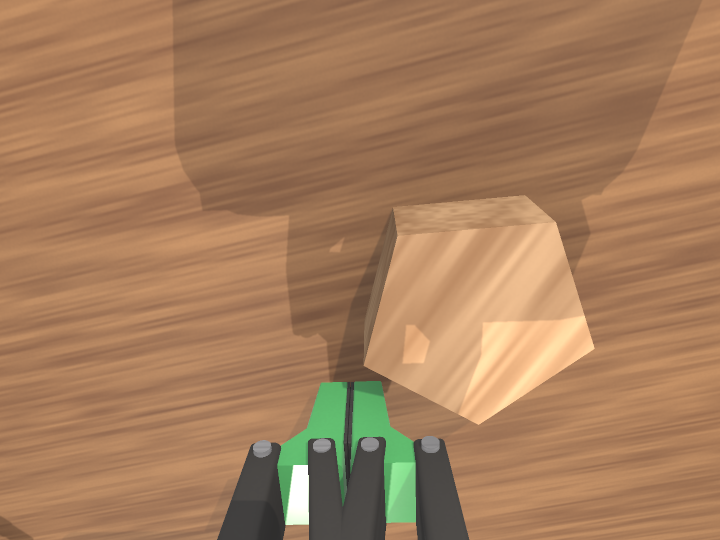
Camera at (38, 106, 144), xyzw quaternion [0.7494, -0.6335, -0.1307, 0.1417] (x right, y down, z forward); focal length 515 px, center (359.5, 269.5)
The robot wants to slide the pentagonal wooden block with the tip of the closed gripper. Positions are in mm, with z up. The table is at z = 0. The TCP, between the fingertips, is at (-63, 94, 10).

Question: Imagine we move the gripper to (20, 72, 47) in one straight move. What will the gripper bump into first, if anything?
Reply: The pentagonal wooden block

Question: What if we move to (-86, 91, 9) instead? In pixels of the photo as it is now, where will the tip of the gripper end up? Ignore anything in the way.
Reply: (349, 462)

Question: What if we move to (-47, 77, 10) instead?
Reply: (414, 372)

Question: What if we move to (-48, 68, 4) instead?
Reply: (440, 371)
